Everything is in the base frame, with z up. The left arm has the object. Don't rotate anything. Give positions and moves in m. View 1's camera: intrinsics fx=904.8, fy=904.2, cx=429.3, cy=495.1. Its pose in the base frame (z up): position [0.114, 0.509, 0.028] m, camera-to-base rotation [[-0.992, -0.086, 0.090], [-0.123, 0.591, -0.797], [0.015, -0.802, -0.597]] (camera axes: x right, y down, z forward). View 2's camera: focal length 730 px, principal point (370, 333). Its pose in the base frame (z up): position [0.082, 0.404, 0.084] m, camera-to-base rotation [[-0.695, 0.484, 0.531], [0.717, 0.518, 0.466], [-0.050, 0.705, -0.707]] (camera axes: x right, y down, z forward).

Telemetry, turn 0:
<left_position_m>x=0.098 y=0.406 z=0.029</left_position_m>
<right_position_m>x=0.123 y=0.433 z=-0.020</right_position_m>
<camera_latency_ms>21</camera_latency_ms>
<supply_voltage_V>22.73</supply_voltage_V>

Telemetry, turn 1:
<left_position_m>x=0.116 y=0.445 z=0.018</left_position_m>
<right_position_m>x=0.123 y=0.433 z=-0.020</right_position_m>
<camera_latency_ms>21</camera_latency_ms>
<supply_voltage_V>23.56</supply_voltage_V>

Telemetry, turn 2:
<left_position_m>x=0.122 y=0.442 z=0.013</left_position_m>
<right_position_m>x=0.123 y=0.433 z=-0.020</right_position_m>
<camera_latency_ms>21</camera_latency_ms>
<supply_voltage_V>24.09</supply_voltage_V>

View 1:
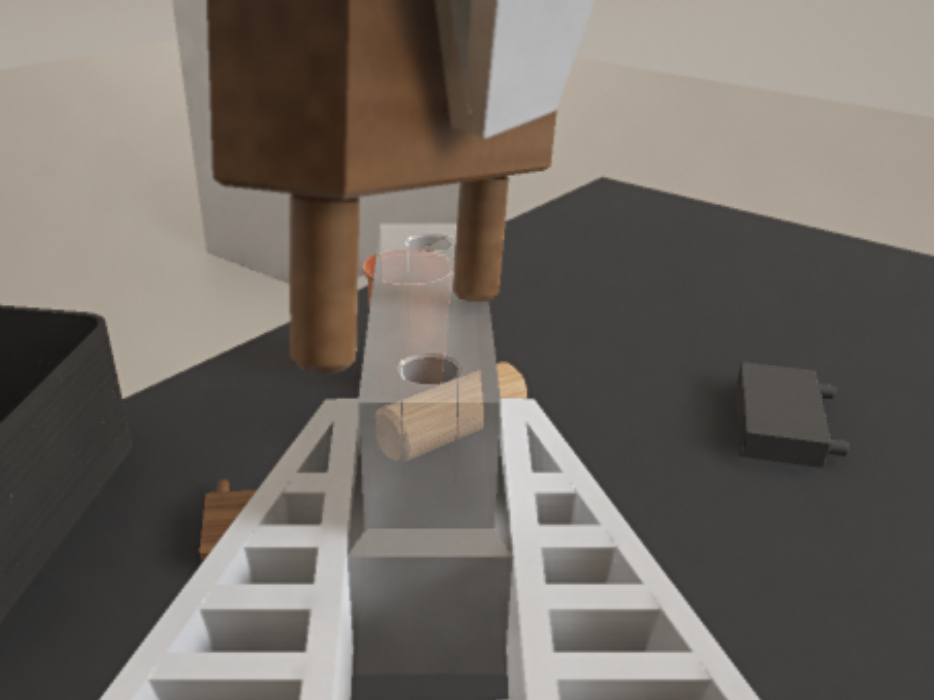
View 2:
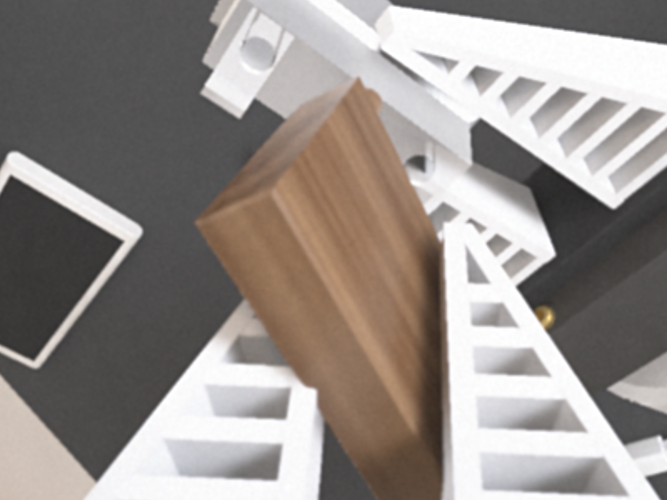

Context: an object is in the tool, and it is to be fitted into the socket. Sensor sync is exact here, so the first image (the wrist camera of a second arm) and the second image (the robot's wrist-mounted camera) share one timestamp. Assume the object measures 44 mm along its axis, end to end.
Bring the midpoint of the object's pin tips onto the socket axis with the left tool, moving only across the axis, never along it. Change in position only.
x=0.000 y=-0.013 z=0.000
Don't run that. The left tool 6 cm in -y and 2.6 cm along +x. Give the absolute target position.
x=0.148 y=0.382 z=0.013
